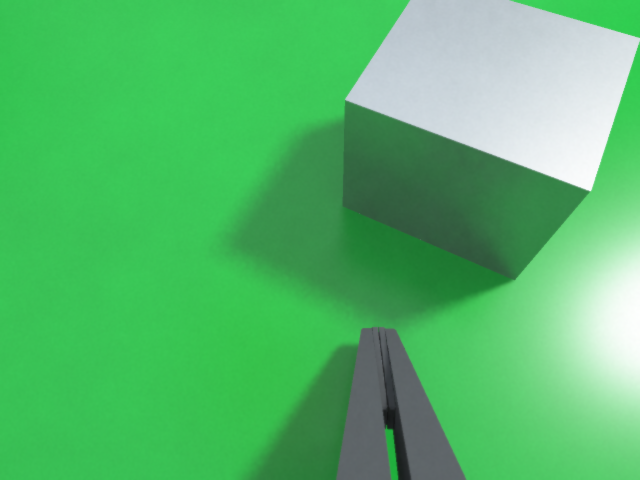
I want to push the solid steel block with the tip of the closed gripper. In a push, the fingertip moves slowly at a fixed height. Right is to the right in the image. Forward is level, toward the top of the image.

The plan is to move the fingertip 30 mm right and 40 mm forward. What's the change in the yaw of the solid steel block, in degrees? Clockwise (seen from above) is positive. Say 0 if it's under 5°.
-21

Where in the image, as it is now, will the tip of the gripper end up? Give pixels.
(475, 194)

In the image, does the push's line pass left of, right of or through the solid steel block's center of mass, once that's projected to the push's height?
Right of it
